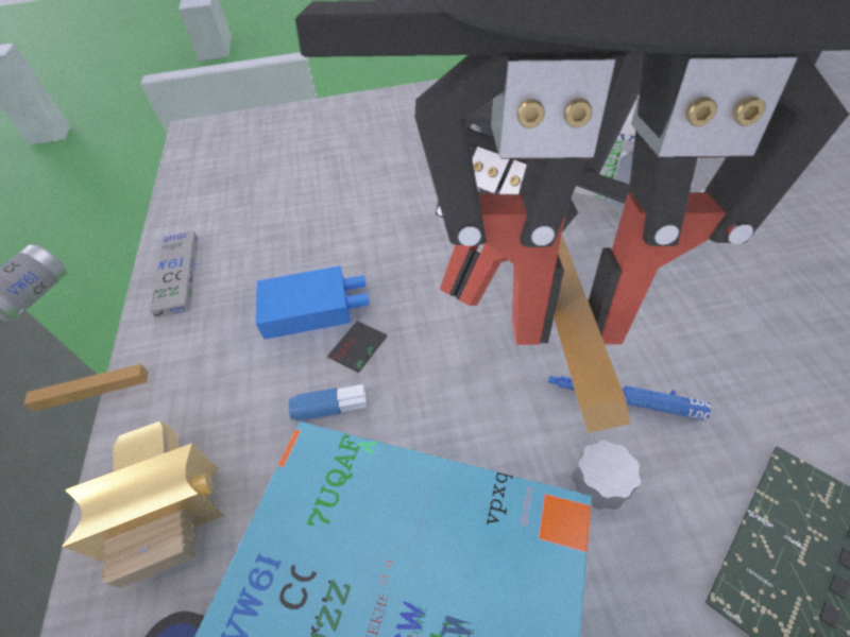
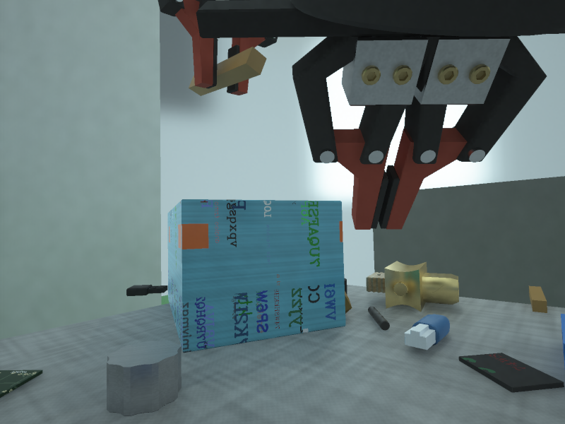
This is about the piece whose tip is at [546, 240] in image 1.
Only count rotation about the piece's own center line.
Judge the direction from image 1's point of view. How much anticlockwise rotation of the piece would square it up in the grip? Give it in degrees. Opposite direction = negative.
-22
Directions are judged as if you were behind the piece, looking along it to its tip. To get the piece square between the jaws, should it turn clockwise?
yes
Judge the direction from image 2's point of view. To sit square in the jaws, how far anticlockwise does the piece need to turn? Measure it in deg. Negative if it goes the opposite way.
22
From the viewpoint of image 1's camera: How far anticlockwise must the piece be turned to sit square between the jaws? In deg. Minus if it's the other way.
-22
